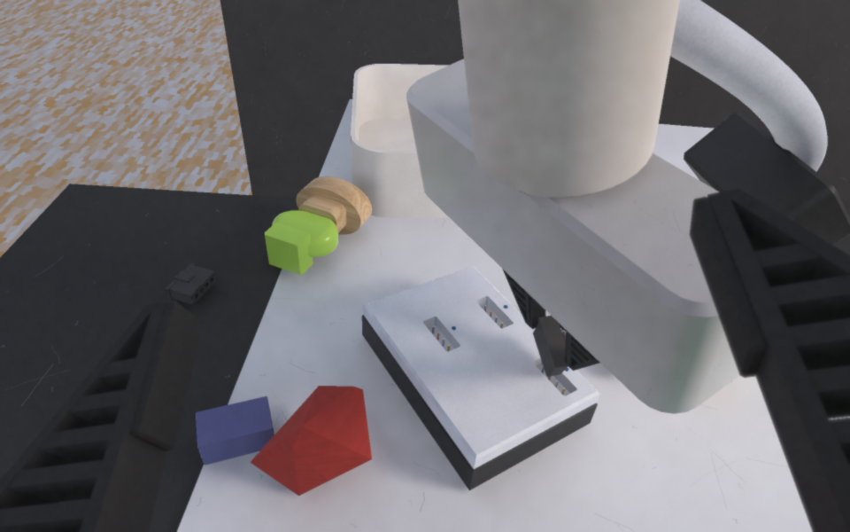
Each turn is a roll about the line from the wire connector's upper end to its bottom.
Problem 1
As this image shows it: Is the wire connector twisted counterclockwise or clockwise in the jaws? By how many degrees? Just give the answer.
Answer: clockwise, 19°
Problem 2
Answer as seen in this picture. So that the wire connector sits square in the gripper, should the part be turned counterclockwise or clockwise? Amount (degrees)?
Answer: counterclockwise, 19°
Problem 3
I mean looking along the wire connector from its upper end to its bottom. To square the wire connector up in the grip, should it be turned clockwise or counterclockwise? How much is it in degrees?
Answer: counterclockwise, 19°
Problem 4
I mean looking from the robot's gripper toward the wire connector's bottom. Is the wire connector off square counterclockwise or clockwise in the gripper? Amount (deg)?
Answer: clockwise, 19°
